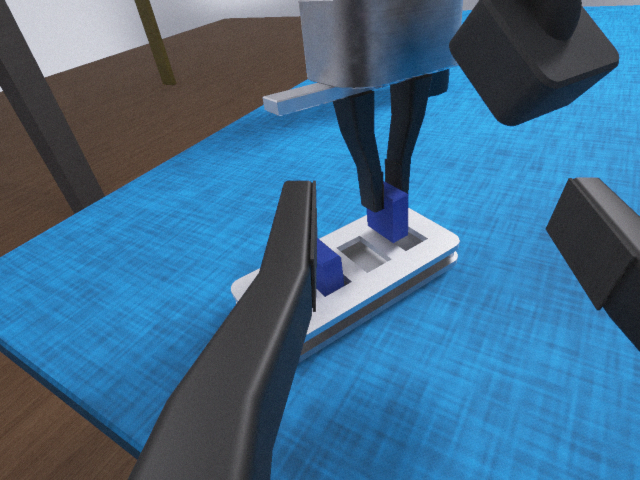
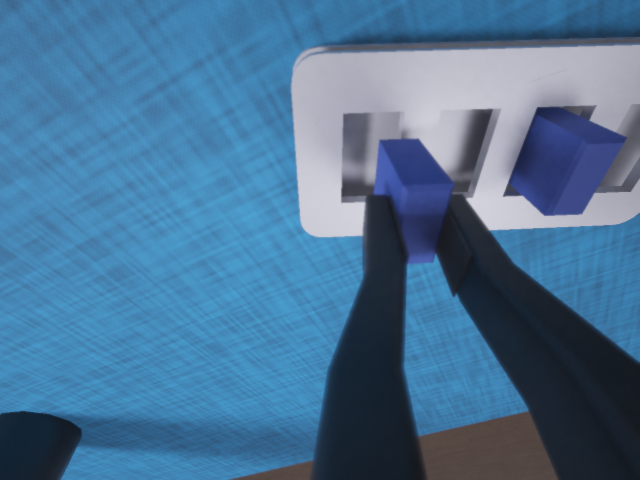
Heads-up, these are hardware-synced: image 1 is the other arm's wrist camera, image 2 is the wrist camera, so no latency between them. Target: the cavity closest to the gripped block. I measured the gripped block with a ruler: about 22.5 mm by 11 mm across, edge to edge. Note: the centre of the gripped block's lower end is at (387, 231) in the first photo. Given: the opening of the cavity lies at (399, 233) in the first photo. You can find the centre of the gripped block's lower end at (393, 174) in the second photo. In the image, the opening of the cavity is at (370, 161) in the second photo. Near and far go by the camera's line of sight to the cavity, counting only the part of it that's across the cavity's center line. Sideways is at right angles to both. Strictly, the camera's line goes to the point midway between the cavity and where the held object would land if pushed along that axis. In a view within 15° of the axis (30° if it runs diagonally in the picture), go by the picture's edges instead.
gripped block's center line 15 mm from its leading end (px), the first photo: (386, 209)
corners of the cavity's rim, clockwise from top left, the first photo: (372, 228), (394, 217), (428, 238), (405, 251)
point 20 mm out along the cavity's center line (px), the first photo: (399, 204)
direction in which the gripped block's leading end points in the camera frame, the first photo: [0.12, 0.79, 0.60]
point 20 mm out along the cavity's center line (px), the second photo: (383, 194)
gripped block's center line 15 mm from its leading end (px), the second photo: (405, 200)
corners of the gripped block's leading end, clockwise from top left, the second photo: (381, 141), (413, 140), (403, 203), (375, 204)
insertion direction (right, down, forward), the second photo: [-0.05, -0.62, 0.78]
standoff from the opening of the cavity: 3 mm
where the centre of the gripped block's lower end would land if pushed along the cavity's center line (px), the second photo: (390, 170)
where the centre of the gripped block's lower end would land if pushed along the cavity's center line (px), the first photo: (387, 235)
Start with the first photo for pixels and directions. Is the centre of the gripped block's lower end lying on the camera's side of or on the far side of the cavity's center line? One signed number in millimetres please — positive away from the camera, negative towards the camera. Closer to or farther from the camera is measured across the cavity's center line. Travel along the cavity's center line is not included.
-2
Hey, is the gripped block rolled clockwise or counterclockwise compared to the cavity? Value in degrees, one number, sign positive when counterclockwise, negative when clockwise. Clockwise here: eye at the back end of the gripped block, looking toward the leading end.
0
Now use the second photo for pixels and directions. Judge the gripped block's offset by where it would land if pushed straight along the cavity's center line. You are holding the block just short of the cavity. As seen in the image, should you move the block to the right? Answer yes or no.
No
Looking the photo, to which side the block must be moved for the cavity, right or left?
Left
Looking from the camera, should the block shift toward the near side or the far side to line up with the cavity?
Near side
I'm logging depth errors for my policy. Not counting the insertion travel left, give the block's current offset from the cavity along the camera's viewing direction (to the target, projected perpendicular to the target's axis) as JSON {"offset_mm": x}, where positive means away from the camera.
{"offset_mm": 6}
